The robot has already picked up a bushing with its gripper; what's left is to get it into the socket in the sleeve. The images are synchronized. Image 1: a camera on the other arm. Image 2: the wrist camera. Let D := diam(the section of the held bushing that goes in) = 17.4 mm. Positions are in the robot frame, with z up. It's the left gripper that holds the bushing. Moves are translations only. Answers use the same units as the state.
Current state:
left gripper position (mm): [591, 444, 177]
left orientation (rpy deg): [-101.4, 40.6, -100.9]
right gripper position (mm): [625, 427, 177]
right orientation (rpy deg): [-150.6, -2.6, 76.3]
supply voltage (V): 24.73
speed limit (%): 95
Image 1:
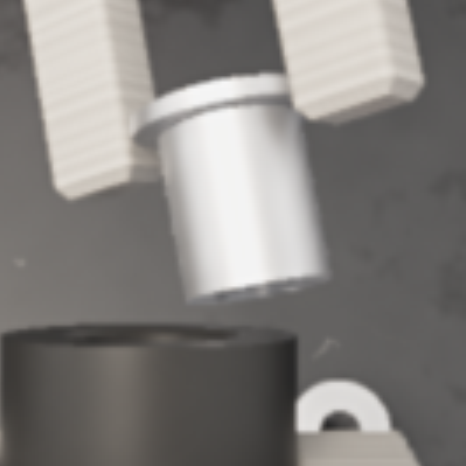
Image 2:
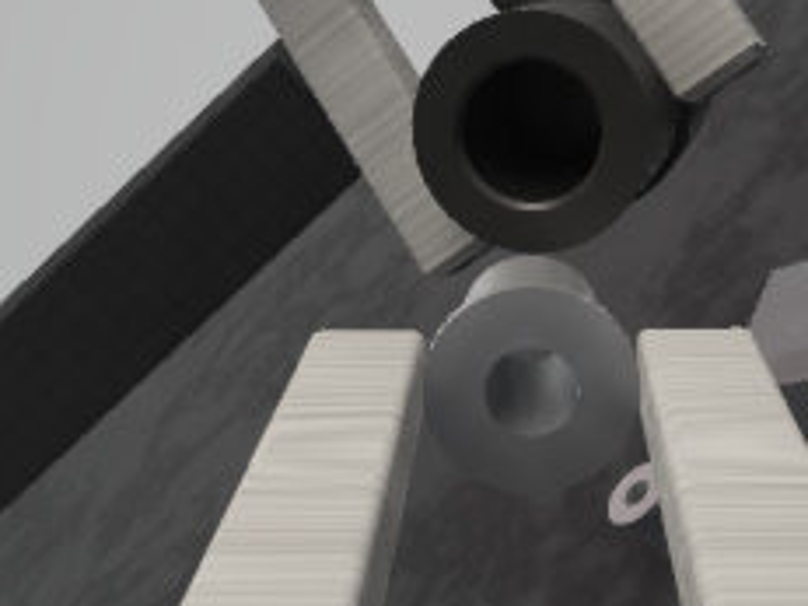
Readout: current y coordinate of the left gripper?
444 mm
